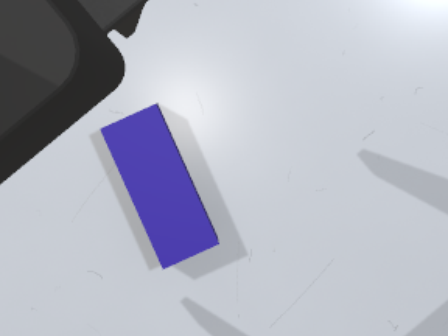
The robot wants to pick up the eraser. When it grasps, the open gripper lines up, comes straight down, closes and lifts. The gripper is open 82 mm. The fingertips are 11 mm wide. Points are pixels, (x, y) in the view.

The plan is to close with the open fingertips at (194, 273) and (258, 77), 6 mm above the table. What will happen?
It slips out as the fingers close.
